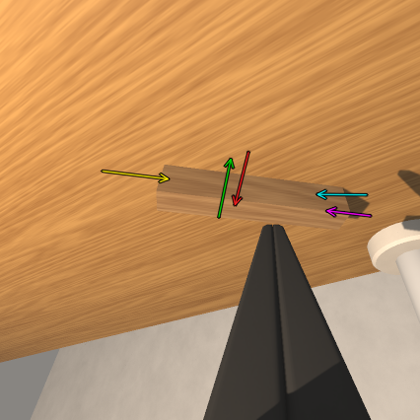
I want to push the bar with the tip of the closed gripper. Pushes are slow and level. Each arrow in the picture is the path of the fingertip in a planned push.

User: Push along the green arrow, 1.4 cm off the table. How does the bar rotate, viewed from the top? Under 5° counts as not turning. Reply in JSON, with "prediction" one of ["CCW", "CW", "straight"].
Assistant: {"prediction": "CW"}
